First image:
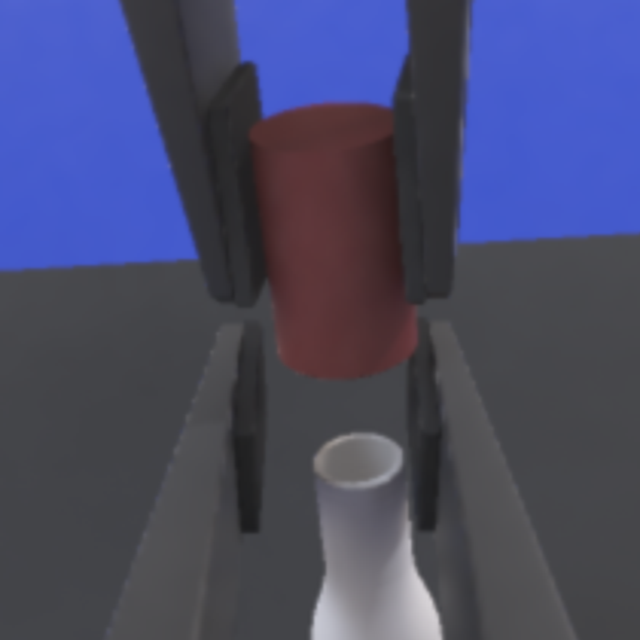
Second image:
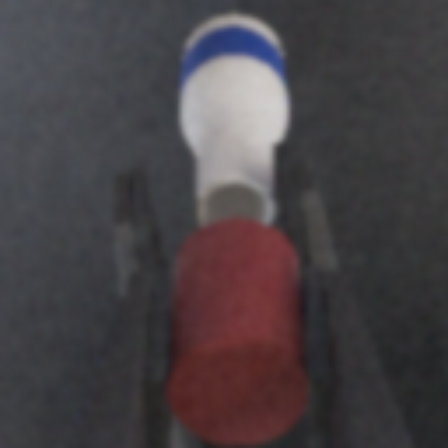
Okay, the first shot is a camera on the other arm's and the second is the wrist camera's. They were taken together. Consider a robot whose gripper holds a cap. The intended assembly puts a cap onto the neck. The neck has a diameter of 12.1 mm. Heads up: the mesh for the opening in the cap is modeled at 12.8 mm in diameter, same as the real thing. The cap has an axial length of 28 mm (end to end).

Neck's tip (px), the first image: [358, 459]
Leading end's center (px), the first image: [347, 345]
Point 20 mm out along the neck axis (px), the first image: [344, 328]
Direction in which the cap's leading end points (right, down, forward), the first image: [0.10, 0.87, 0.49]
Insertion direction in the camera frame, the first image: [0.10, 0.85, 0.52]
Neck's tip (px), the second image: [235, 209]
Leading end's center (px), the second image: [236, 268]
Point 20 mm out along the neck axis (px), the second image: [237, 284]
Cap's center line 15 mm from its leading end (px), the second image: [237, 329]
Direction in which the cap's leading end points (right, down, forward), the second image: [0.01, -0.58, 0.82]
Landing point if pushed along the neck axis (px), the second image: [235, 205]
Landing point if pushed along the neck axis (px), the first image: [358, 455]
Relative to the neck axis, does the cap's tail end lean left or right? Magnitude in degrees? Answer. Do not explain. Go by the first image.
0°
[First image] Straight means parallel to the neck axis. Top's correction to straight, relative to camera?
2° toward the camera.
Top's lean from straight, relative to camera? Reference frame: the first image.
2° away from the camera.
